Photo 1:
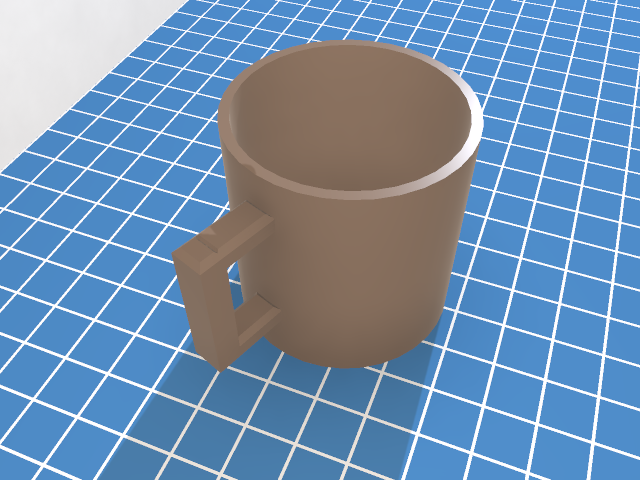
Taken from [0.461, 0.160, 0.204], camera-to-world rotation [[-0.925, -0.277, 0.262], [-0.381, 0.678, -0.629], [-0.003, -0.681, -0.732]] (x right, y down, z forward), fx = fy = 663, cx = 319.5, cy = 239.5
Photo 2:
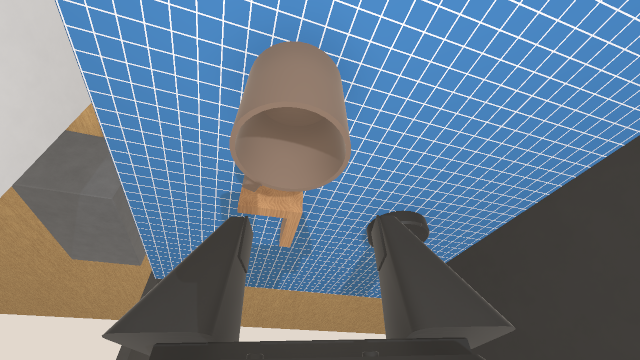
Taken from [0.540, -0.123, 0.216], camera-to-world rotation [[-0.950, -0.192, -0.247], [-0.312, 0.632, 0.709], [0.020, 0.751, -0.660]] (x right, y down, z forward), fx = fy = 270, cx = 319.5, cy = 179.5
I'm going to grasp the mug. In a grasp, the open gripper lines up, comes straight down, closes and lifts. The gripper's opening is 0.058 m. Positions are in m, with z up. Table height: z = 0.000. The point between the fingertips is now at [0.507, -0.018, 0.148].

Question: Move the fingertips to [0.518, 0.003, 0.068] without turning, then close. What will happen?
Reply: A finger hits the mug on the way in.

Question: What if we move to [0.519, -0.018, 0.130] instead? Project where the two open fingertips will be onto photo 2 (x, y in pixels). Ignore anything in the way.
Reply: [231, 190] and [347, 190]

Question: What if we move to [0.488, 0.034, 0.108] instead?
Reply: [277, 218] and [357, 217]

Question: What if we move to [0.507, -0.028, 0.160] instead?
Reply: [249, 237] and [388, 236]

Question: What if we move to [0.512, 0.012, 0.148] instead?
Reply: [235, 252] and [342, 251]

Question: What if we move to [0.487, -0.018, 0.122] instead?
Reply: [294, 189] and [398, 189]

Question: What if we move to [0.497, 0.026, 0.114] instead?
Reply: [264, 218] and [350, 217]

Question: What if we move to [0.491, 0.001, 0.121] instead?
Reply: [280, 205] and [376, 205]

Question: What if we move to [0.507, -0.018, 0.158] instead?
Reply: [247, 244] and [377, 243]
